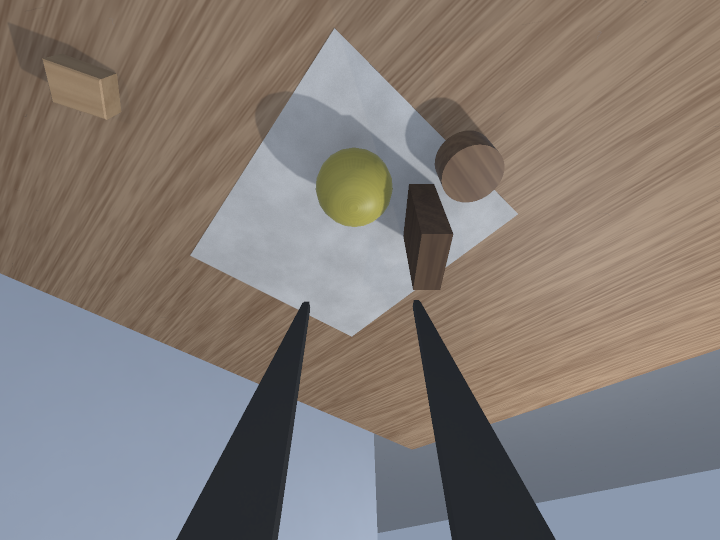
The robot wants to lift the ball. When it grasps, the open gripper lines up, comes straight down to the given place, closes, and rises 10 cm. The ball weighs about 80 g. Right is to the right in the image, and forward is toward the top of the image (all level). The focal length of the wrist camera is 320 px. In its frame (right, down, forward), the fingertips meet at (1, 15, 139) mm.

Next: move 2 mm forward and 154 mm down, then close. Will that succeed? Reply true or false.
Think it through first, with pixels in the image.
Open fingertips: (331, 157) and (388, 156)
Their height above the table: 27 mm
Way in: a finger hits the ball at (330, 169).
Answer: false

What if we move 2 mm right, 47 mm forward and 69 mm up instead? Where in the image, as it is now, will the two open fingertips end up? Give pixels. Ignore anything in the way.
(251, 414) and (506, 411)

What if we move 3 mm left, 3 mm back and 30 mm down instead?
(311, 265) and (399, 263)
